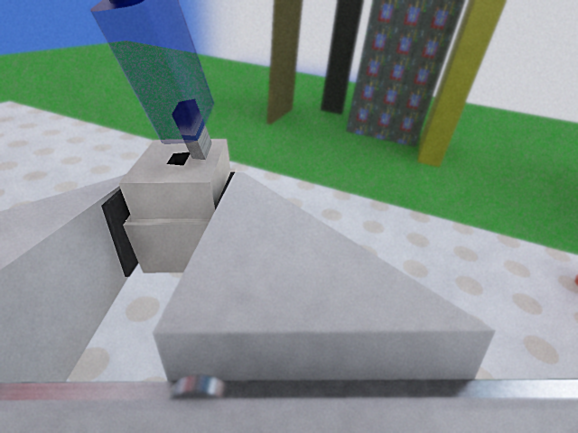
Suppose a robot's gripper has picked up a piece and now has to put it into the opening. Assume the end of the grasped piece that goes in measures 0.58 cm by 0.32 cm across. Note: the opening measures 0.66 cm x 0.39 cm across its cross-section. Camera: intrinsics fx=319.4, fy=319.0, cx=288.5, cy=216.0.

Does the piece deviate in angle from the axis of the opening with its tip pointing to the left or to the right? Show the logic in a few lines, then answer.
Tip at (202, 152)
20 mm back along its center line: (161, 58)
If it were straight, that would be at (182, 49)
The difference has a component of 22.6 px to the left
At about 5.97 px/mm, that's 22.6 / 5.97 = 3.8 mm
Its tail end leans asin(3.8 / 20) = 11° that way, so its tip points to the right
=> right

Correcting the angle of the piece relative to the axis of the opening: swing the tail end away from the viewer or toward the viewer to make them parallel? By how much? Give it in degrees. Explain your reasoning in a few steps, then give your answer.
If it were straight, the piece would be seen about 65° from end-on
It's seen about 56° from end-on
Its tail end leans 65 - 56 = 9° toward the viewer, so its tip points away from the viewer
=> away, 9°

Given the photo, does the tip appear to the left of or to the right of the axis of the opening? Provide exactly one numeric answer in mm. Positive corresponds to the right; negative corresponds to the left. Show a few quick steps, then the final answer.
Tip at (202, 152), opening at (178, 158)
Gap along the axis ≈ 1.4 mm
Pushed straight in, it lands at (203, 157)
Its miss has a component of 24.2 px to the right
Scale that way ≈ 4.72 px/mm
Offset = 24.2 / 4.72 = 5.1 mm
=> 5.1

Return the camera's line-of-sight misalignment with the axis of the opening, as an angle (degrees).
65°

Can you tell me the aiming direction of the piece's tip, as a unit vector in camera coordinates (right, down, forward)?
[0.14, 0.64, 0.76]
